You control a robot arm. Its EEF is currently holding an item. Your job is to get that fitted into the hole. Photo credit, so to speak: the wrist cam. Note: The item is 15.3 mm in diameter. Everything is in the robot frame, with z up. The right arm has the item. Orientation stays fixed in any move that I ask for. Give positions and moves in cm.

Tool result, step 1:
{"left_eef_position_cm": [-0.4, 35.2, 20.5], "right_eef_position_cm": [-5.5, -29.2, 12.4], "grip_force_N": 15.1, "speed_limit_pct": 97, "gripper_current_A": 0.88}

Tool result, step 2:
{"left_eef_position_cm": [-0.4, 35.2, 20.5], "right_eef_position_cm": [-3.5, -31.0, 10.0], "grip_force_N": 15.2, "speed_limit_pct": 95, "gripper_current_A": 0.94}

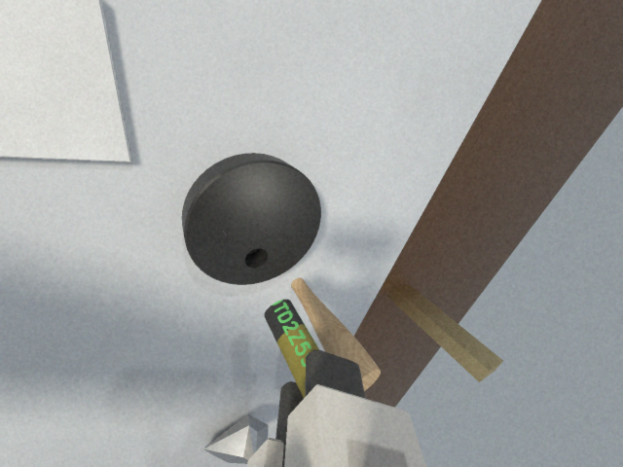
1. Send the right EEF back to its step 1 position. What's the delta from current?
[-2.0, 1.8, 2.4]
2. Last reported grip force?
15.2 N
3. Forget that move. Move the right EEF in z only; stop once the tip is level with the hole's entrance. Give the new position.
[-3.5, -31.0, 5.3]
